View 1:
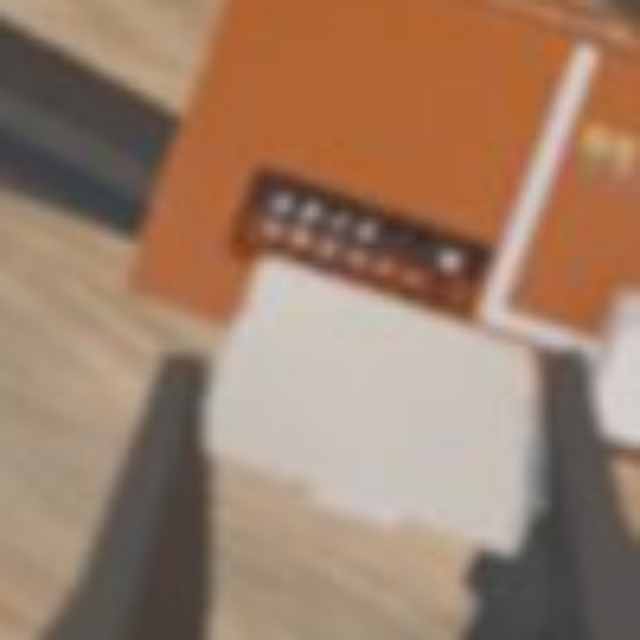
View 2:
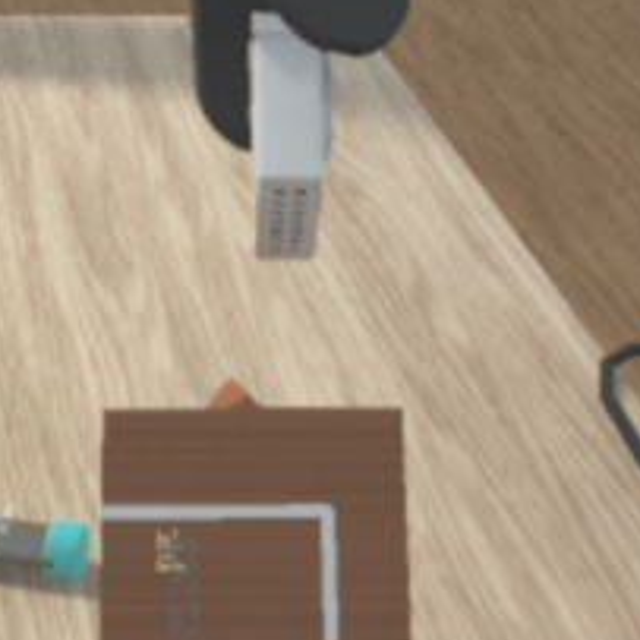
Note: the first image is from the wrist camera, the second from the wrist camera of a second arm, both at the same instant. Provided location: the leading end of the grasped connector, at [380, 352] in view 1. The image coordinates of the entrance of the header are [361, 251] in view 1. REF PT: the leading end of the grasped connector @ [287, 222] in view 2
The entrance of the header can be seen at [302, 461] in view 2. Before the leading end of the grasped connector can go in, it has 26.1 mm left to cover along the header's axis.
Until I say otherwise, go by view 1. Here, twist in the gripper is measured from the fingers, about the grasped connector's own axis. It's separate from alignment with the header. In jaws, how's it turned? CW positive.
+20.7°
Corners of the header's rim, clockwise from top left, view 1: [256, 162], [500, 246], [465, 339], [223, 255]
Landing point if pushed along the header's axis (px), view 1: [385, 245]
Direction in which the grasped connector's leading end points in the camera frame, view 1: [0.01, -0.22, 0.97]
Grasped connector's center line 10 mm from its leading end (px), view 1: [378, 401]
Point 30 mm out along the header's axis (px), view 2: [296, 180]
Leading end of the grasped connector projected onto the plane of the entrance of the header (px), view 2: [292, 466]
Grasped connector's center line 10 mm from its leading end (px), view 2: [285, 133]

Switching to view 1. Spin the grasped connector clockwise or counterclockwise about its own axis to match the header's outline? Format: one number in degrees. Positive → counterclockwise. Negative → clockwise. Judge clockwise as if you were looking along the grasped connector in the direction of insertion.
0.0
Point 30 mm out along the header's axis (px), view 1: [352, 376]
